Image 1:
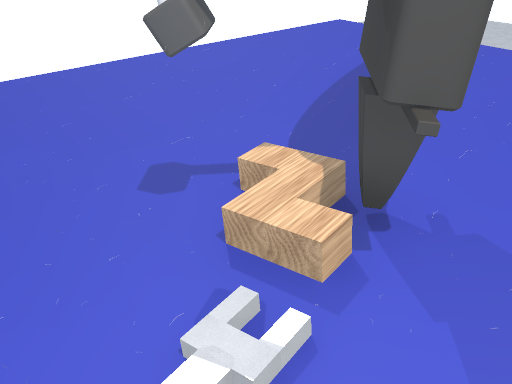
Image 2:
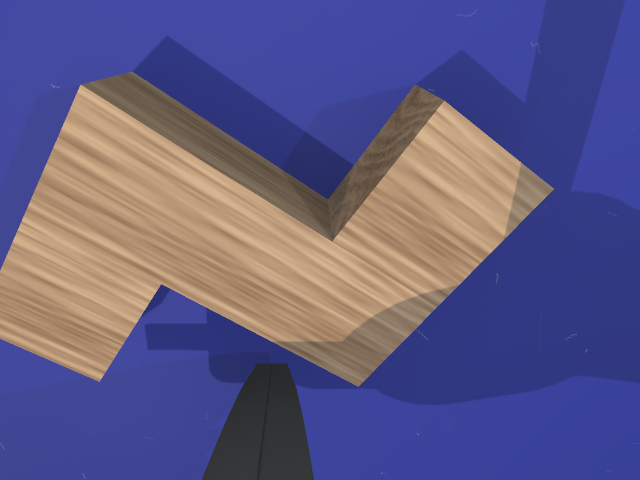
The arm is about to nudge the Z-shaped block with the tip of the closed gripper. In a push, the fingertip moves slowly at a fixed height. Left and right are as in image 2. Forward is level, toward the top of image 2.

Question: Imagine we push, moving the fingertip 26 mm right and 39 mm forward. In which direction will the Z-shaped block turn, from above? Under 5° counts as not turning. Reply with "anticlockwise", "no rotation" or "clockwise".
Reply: anticlockwise

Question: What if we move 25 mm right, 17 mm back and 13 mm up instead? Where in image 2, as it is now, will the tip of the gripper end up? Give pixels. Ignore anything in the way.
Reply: (360, 450)
